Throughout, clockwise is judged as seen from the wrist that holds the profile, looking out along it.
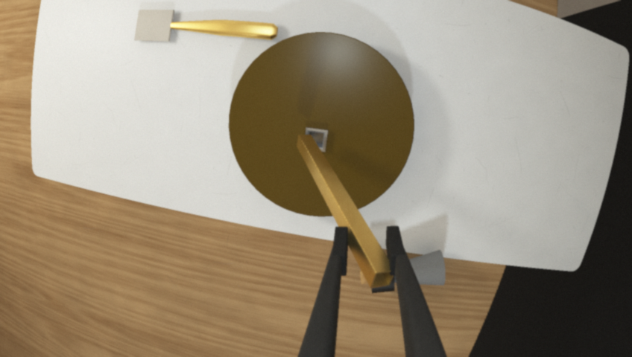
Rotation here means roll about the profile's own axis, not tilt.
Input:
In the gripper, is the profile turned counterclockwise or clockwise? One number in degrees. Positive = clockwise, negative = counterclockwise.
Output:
14
